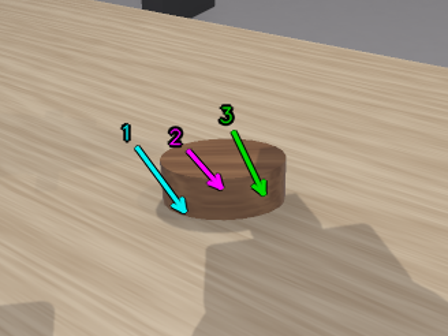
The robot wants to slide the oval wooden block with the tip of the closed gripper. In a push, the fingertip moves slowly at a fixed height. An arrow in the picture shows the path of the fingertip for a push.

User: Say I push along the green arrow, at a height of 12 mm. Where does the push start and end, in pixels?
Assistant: From (233, 132) to (263, 193)

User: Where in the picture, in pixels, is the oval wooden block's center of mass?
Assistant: (223, 178)

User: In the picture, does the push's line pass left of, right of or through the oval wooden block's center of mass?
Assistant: Right of it

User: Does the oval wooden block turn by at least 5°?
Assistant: Yes
